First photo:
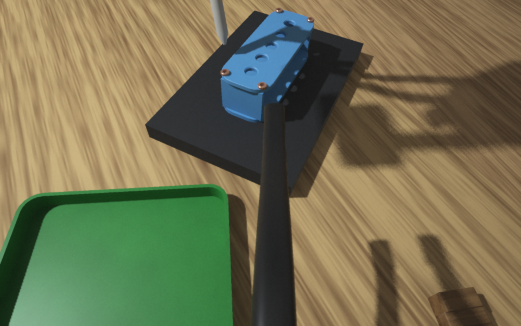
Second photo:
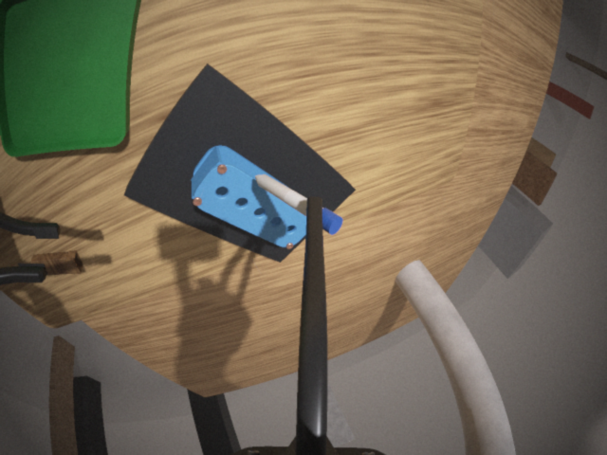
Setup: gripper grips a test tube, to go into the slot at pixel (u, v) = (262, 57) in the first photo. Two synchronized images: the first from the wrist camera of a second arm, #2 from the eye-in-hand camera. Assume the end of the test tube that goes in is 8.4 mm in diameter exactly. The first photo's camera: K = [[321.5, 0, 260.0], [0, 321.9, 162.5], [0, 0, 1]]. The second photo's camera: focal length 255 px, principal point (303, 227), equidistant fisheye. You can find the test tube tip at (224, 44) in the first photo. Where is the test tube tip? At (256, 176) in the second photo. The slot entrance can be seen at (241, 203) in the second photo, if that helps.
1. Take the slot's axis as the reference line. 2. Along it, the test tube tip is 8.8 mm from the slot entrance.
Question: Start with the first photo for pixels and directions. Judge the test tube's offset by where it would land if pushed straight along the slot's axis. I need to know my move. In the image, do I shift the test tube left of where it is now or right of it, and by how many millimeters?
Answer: Right of it, 28.0 mm
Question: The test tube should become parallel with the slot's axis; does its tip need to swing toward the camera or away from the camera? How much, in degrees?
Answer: 19.9° away
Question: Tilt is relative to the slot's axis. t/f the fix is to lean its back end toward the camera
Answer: true
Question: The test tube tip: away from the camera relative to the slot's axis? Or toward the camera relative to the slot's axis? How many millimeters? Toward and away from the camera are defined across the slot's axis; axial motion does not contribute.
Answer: 2.8 mm away
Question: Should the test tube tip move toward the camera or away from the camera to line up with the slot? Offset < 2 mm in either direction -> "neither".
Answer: toward
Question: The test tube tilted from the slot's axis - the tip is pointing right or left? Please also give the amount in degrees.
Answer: 9.7° right
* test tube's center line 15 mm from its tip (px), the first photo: (220, 22)
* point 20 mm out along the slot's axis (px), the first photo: (263, 33)
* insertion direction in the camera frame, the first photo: [-0.04, 0.58, 0.81]
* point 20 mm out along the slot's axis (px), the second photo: (247, 220)
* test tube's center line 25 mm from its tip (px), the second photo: (280, 191)
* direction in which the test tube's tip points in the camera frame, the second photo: [-0.68, -0.47, 0.56]
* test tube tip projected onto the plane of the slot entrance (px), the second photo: (253, 170)
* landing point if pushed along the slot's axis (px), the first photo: (225, 54)
